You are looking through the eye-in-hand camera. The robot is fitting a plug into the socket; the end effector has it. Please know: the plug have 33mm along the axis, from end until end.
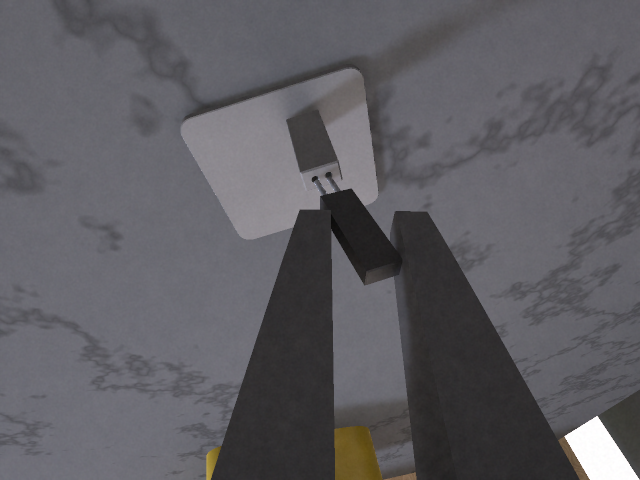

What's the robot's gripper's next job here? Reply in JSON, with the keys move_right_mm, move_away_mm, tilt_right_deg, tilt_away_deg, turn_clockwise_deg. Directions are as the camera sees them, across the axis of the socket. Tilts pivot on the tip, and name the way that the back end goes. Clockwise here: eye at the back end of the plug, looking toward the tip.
{"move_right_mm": 0.0, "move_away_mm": -0.5, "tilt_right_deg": -10, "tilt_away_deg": -2, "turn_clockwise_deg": -13}
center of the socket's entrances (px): [322, 177]
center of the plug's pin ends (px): [323, 180]
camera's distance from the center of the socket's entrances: 9.7 cm
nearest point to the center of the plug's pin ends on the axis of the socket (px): [322, 178]
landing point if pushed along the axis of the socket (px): [322, 178]
